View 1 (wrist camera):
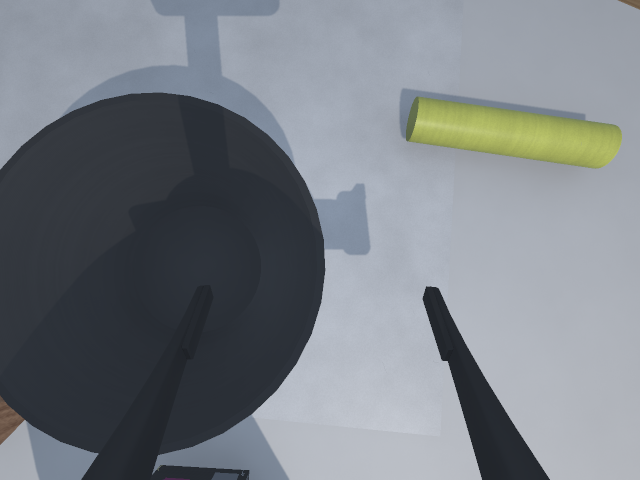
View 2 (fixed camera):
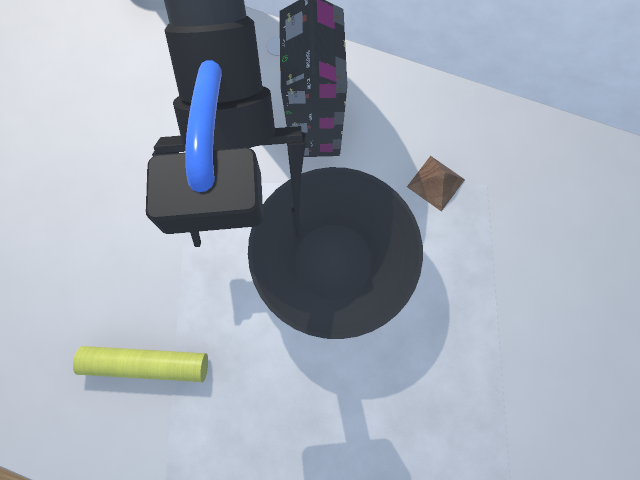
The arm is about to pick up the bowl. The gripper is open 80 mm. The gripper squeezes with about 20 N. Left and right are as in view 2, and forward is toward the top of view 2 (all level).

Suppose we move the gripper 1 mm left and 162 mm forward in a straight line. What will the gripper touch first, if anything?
The carton
